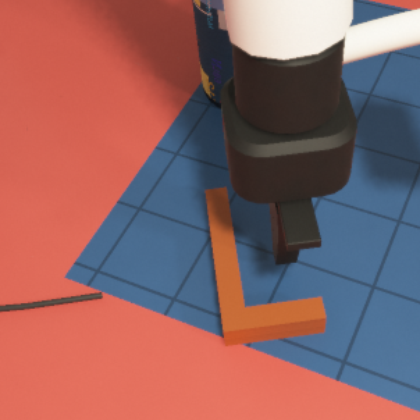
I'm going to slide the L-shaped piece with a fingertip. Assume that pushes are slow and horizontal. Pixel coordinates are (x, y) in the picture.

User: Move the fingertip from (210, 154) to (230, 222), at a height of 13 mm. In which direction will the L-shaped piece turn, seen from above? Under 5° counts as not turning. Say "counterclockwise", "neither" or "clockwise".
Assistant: neither
